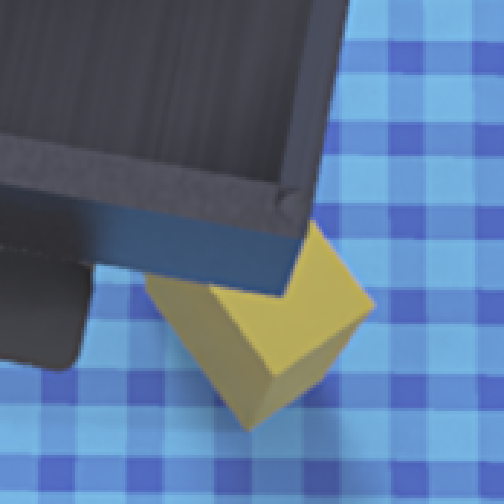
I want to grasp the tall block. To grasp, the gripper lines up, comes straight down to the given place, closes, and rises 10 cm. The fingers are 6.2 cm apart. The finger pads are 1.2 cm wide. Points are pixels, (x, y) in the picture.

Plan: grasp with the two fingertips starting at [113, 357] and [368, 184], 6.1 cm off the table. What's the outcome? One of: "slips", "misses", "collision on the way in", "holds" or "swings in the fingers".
holds
